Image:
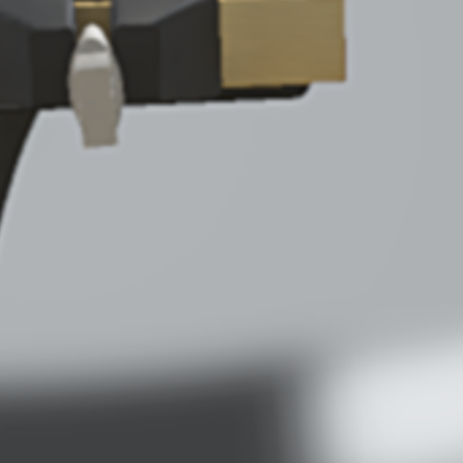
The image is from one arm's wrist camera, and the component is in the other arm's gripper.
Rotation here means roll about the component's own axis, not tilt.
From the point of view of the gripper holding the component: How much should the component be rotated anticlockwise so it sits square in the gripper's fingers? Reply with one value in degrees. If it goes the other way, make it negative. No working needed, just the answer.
+4

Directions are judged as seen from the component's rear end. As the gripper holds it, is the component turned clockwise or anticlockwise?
clockwise
